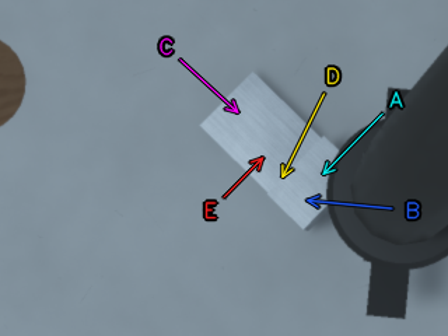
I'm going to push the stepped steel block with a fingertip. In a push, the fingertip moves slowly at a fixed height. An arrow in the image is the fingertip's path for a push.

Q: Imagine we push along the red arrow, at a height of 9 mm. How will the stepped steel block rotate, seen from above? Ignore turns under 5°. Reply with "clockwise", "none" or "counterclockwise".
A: clockwise
